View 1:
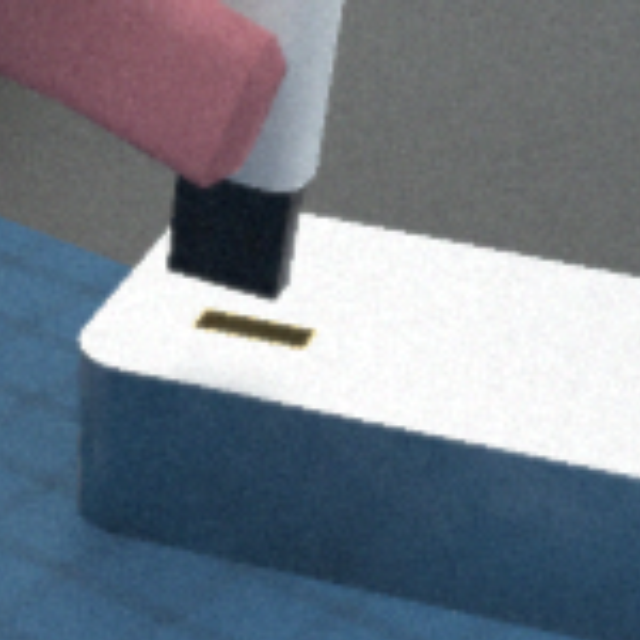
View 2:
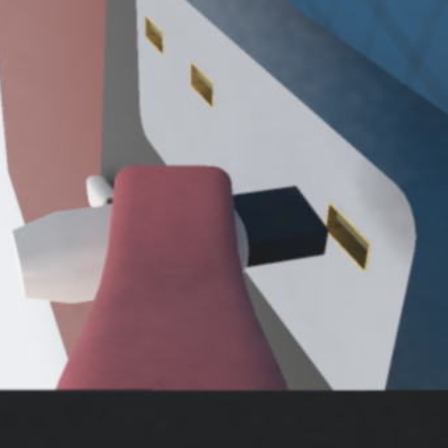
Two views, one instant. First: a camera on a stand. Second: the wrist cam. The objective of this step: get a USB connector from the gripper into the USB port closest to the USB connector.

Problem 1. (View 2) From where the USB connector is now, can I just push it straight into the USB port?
Not yet. Swing the USB connector's back end 3° down in the image and 3° towards the camera, pivoting on its tip. Turn it 2° counterclockwise, as seen from its back end. Shift the USB connector 3.5 mm down in the image and 4.6 mm away from the camera. Then slide it straight in.
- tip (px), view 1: (227, 279)
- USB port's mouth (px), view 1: (254, 329)
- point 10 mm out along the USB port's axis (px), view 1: (261, 237)
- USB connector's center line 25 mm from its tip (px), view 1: (260, 32)
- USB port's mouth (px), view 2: (346, 236)
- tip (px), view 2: (310, 219)
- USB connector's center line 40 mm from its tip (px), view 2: (31, 261)
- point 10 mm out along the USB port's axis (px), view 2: (287, 248)
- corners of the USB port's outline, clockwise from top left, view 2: (329, 203), (369, 244), (364, 270), (326, 229)
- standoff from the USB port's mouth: 7.6 mm
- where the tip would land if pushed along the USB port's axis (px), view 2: (357, 210)
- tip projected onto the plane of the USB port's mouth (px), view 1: (222, 348)
